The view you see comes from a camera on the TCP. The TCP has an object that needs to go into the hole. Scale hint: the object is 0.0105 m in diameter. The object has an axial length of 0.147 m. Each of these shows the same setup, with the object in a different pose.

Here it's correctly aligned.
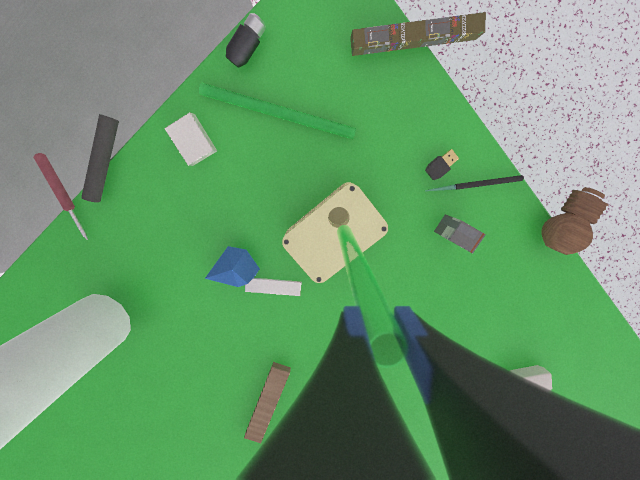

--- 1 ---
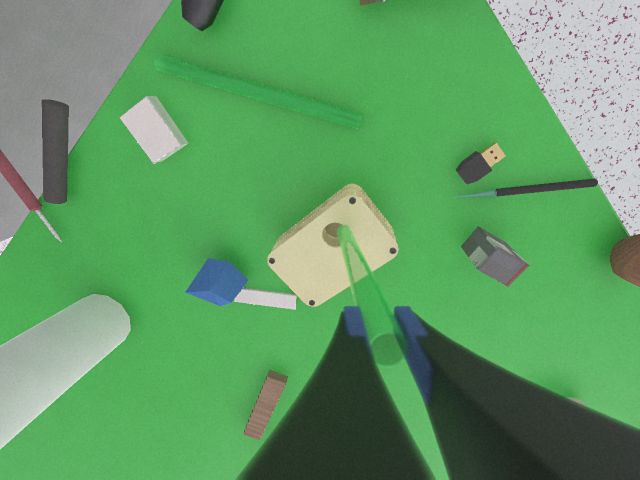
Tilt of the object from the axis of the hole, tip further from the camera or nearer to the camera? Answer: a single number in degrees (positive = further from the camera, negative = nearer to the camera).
11
